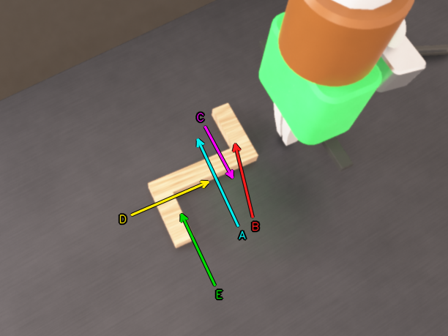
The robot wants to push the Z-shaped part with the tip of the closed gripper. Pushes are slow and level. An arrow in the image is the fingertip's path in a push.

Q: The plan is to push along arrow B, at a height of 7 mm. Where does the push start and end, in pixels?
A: From (252, 216) to (235, 144)

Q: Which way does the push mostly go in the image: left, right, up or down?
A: up

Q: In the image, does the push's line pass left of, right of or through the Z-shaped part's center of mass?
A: Right of it

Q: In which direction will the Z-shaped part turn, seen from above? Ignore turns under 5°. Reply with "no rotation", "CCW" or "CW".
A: CCW
